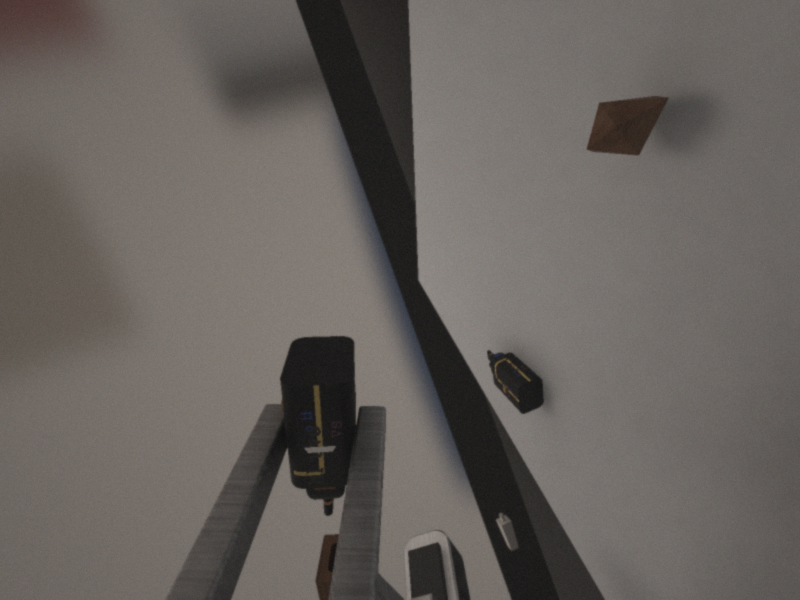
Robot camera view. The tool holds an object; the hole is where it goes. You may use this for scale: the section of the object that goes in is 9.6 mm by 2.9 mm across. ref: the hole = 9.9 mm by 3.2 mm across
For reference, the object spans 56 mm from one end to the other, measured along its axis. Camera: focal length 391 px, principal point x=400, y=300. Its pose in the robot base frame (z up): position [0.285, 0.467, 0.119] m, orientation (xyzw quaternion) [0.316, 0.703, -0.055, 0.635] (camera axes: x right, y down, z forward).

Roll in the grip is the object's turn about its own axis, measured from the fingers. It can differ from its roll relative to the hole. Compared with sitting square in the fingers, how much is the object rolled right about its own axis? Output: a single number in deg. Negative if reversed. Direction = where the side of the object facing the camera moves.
6
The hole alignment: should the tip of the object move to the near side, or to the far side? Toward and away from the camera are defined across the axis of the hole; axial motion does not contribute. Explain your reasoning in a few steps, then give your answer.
Tip at x=329, y=503, hole at x=334, y=556
Gap along the axis ≈ 21.5 mm
Pushed straight in, it lands at x=336, y=547
Its miss has a component of 8.5 px to the far side
Scale that way ≈ 2.68 px/mm
Offset = 8.5 / 2.68 = 3.2 mm
Answer: near side
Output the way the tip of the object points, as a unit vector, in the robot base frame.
[0.80, 0.55, 0.25]
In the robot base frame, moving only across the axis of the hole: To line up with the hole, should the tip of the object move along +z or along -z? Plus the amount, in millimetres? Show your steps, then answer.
Move right ≈ -1.4 mm, along [0.15, 0.10, -0.98]
Move to the far side ≈ -3.2 mm, along [0.57, -0.82, 0.00]
z: -1.4 × -0.98 + -3.2 × 0.0 = 1.4 mm
Answer: +z, 1.4 mm
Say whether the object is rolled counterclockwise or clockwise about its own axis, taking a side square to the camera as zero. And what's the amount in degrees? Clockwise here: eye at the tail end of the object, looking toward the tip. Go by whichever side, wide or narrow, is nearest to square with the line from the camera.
clockwise, 6 degrees
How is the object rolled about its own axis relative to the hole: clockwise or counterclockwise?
counterclockwise
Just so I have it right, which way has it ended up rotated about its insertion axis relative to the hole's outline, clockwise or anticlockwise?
Anticlockwise
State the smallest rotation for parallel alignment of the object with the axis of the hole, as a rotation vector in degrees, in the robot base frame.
[-3, 3, 1]
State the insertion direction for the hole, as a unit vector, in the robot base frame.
[0.81, 0.56, 0.18]
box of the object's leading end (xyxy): [324, 492, 333, 515]
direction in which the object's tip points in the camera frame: [-0.02, 0.93, 0.38]
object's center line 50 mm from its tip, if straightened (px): x=307, y=377
